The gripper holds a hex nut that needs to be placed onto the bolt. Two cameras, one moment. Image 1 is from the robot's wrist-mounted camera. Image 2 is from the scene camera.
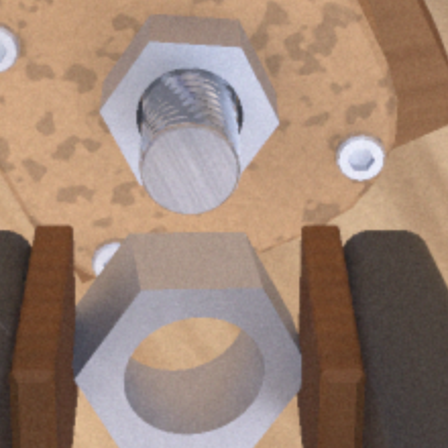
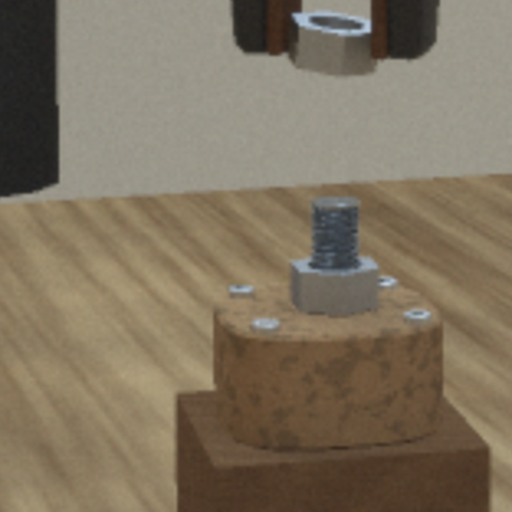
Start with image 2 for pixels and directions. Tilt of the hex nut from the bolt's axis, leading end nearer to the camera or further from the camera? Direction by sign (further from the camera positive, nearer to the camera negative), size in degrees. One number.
6.0
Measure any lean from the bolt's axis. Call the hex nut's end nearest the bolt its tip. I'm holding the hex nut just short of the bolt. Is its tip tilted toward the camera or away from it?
Away from the camera.
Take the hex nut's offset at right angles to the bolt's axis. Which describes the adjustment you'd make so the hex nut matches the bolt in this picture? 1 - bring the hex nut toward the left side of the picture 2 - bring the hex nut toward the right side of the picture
2
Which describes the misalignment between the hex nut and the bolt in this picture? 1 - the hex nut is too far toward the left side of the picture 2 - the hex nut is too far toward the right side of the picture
1
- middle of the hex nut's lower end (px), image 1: (179, 314)
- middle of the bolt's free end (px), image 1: (189, 171)
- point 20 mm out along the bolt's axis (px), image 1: (190, 302)
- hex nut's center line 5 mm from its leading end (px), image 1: (190, 359)
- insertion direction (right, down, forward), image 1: [0.00, -0.38, 0.92]
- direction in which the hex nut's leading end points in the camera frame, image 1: [-0.14, -0.44, 0.89]
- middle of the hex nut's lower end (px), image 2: (330, 65)
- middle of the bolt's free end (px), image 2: (335, 200)
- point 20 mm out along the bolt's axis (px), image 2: (335, 75)
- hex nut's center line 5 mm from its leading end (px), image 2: (334, 34)
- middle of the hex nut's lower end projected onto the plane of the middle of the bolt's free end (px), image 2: (330, 200)
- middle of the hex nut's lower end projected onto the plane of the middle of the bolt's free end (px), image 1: (180, 171)
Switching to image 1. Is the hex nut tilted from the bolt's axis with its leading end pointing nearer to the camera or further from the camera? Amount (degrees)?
nearer, 4.1 degrees
